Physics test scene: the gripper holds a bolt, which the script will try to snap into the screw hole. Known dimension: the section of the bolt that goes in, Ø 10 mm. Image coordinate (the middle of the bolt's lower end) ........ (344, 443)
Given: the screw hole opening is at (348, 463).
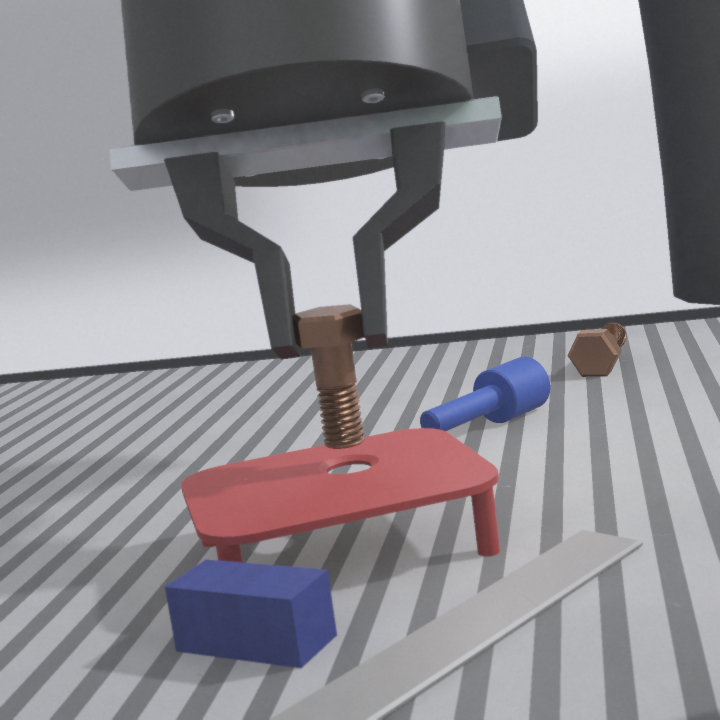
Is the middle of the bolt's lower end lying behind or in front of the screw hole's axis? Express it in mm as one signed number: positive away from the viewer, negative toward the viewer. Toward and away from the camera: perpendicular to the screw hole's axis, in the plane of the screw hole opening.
0.0

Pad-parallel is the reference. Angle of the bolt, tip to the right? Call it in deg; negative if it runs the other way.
0

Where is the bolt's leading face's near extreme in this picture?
(345, 448)

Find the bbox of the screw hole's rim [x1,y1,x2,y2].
[326, 456, 370, 471]

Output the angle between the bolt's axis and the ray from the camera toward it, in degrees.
74

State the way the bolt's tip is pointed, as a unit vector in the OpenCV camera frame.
[0.13, 0.97, 0.20]

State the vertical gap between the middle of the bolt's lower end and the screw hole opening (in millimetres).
5.3

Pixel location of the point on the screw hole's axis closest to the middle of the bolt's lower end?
(345, 442)

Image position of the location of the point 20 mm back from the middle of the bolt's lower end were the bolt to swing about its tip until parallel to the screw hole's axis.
(333, 361)

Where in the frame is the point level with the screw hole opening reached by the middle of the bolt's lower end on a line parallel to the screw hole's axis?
(347, 464)

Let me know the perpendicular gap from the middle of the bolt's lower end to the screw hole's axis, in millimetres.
0.3
